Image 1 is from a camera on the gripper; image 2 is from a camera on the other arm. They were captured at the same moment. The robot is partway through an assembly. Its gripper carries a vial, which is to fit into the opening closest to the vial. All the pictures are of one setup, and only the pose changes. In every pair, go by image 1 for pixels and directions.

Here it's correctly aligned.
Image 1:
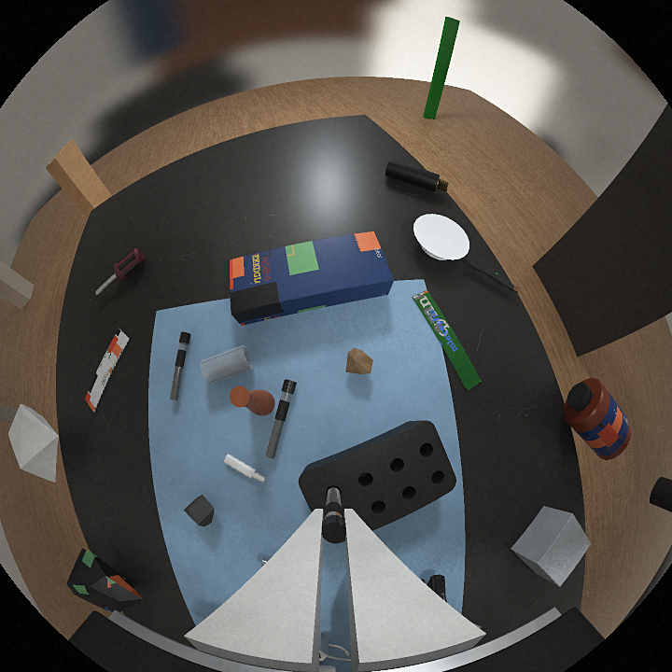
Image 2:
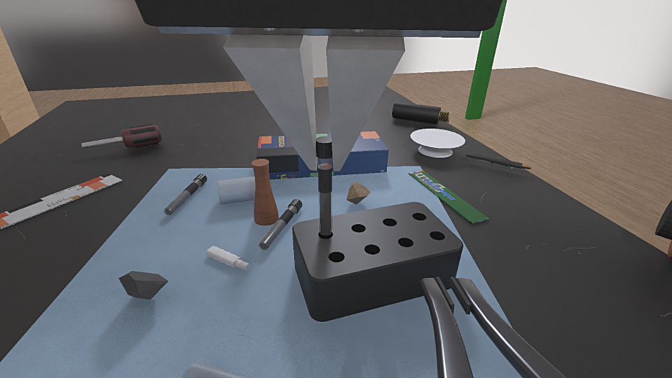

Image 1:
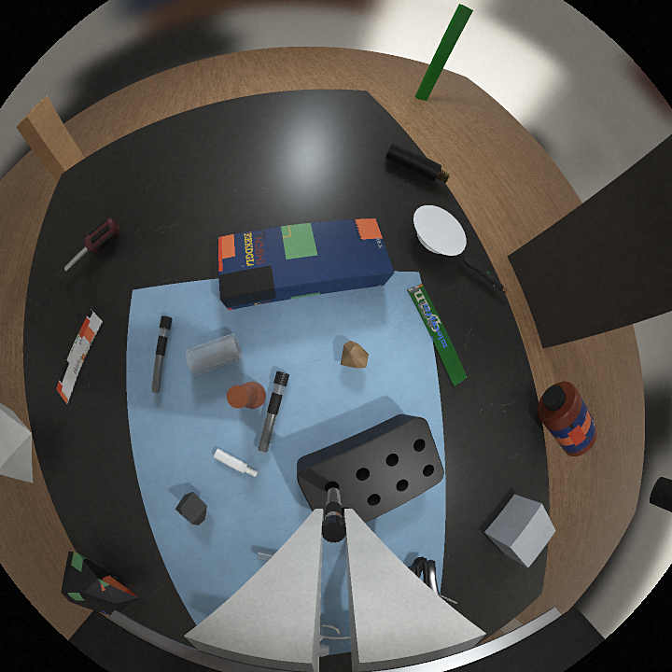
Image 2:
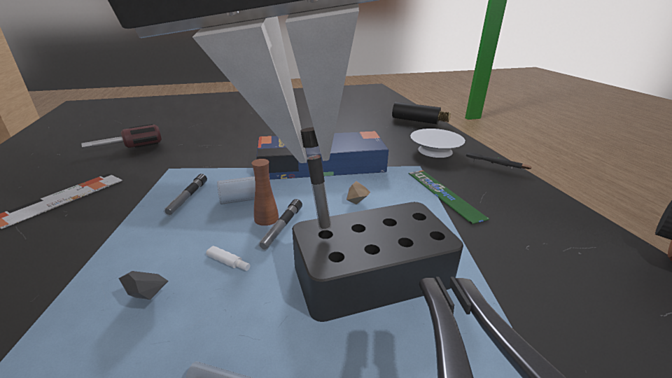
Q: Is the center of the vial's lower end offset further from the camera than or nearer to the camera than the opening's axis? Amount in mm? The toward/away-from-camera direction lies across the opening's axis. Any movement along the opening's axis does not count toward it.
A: 1 mm further
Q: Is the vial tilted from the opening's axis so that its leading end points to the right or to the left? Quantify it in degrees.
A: 5.7 degrees right
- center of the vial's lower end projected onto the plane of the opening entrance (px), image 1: (332, 489)

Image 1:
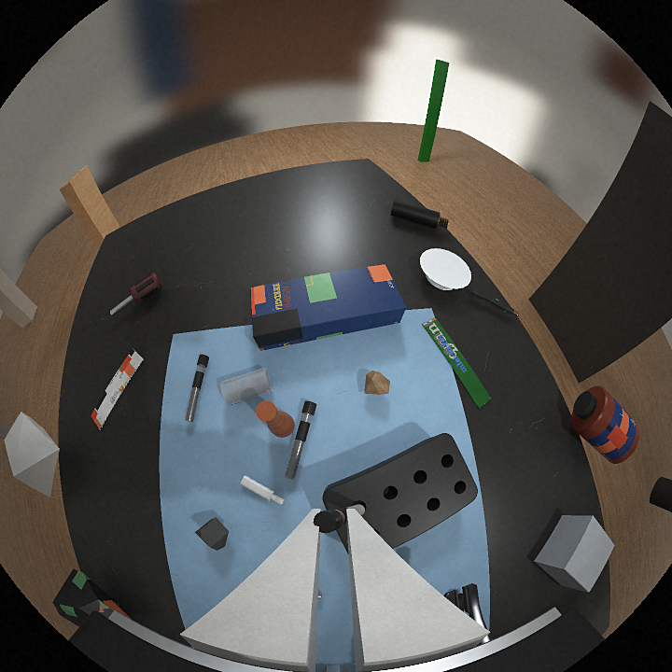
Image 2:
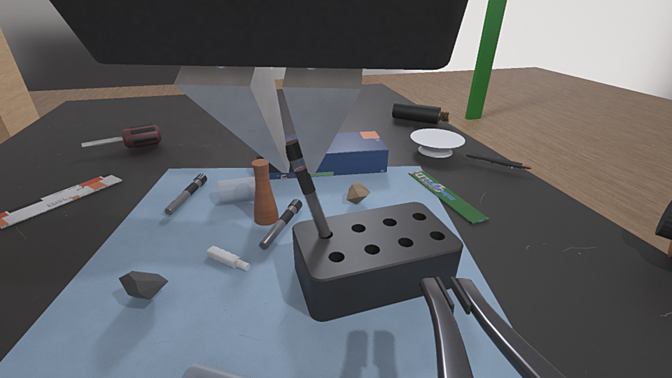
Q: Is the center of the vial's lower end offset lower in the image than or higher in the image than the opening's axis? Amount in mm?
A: 2 mm lower
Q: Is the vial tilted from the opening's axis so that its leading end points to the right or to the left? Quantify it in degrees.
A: 18.3 degrees right
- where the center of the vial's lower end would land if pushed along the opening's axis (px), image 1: (358, 509)

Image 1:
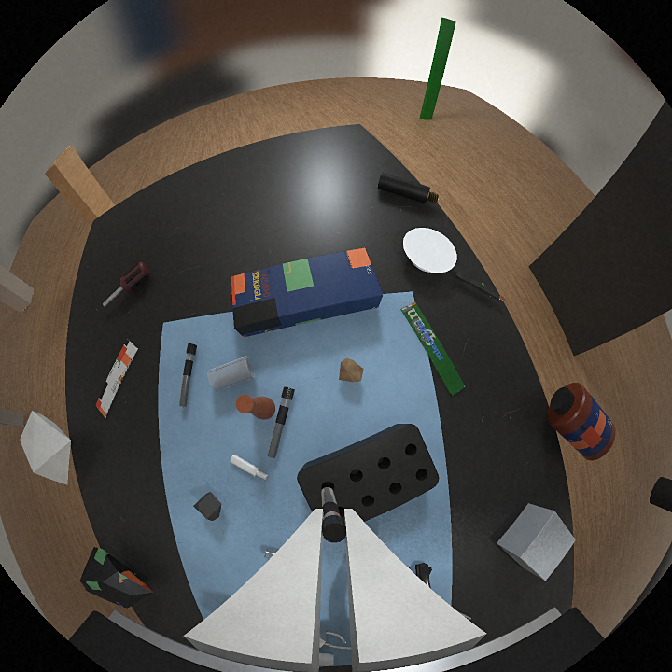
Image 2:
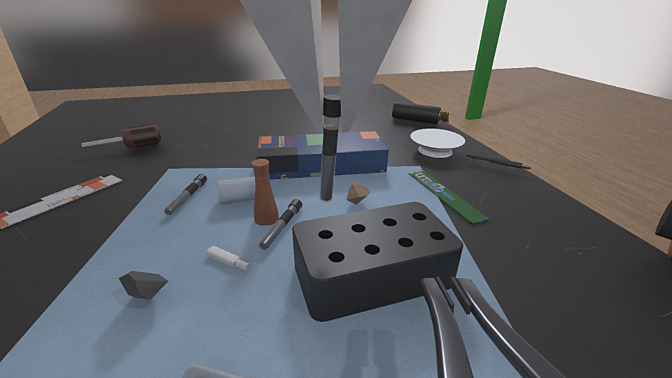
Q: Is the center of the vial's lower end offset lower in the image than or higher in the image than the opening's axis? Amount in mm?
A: 3 mm higher
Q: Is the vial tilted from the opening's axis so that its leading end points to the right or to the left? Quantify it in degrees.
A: 4.0 degrees left
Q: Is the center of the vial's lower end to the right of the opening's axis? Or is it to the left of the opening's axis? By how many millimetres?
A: 0 mm
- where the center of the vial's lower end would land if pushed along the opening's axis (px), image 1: (328, 483)

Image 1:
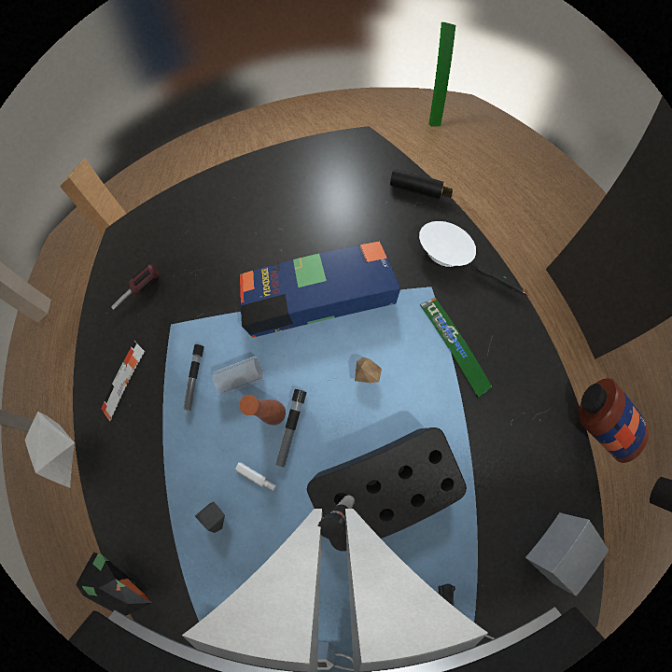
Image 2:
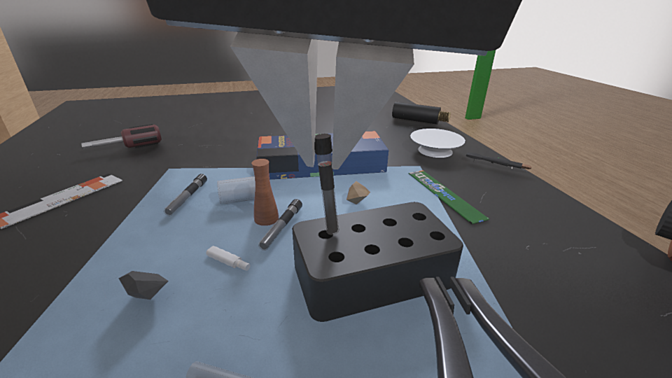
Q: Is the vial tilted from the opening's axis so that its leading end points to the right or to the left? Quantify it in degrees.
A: 6.5 degrees right
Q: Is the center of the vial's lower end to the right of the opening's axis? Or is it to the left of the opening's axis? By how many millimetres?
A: 5 mm right
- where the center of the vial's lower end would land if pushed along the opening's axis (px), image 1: (348, 499)

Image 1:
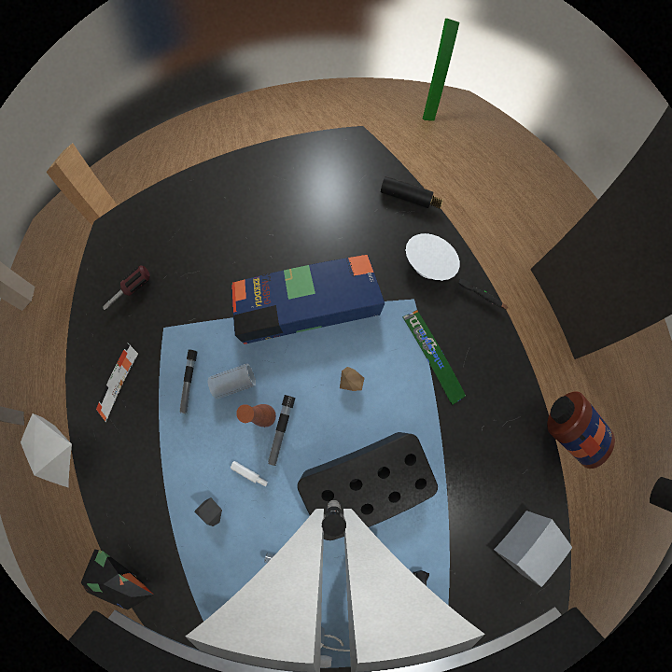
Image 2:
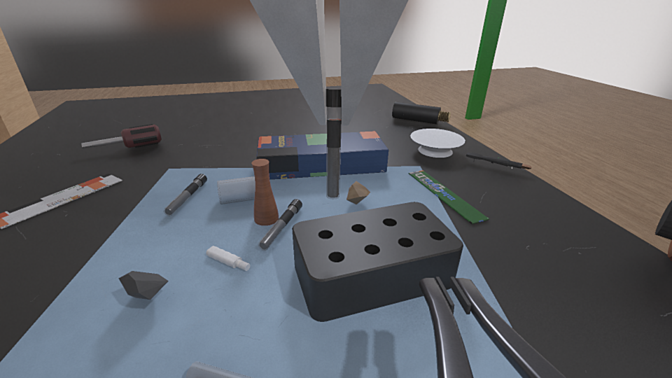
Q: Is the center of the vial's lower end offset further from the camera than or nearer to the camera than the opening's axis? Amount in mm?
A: 1 mm nearer
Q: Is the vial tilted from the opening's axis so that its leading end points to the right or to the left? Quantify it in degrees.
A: 0.5 degrees right
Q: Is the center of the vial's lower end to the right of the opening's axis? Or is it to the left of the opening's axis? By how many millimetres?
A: 5 mm right
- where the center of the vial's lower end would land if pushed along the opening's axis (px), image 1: (333, 494)
